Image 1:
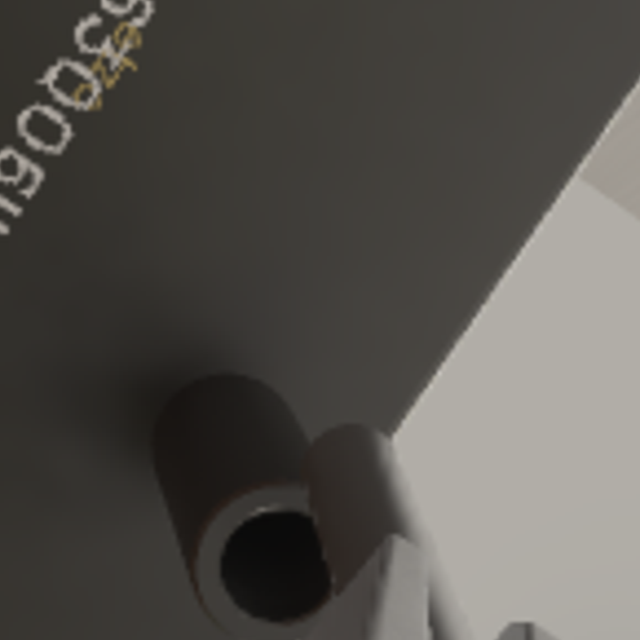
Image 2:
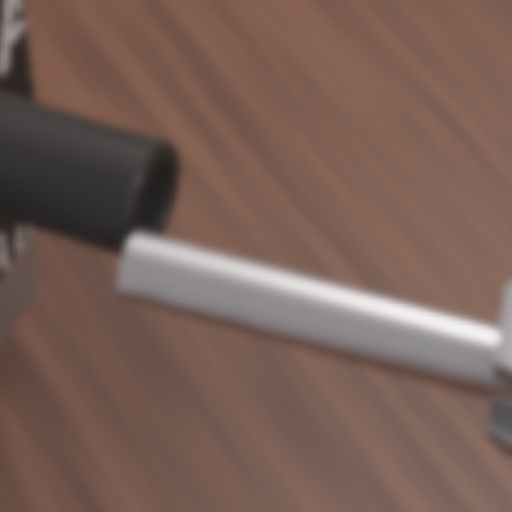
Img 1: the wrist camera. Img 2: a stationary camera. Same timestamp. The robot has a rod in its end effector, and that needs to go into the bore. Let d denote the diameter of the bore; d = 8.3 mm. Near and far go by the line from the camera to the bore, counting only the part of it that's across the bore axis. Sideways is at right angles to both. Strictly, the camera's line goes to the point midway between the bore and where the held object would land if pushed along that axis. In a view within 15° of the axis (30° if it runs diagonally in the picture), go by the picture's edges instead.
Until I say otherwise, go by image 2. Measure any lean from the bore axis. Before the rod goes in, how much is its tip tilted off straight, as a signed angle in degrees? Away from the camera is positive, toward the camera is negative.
-2°
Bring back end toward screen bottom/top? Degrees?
Toward screen bottom, 3°
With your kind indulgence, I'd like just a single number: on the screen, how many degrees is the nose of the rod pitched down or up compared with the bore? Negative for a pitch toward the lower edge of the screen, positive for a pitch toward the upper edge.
-3°
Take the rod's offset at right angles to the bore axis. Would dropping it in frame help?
No
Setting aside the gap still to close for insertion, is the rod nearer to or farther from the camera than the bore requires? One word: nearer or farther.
nearer
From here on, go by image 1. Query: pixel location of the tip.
[350, 471]
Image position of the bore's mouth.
[278, 566]
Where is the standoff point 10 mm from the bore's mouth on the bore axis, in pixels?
[295, 605]
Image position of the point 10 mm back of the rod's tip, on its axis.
[365, 513]
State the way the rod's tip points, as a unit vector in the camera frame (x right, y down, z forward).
[-0.09, -0.34, 0.94]
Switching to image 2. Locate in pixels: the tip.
[132, 264]
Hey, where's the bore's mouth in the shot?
[155, 202]
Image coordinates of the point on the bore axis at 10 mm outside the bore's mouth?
[245, 230]
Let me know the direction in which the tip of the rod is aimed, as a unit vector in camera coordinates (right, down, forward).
[-0.91, -0.27, 0.32]
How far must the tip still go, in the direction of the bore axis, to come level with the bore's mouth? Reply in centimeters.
0.2 cm
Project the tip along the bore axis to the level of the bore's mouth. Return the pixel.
[116, 259]
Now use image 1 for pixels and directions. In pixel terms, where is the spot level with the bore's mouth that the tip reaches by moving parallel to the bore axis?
[347, 466]
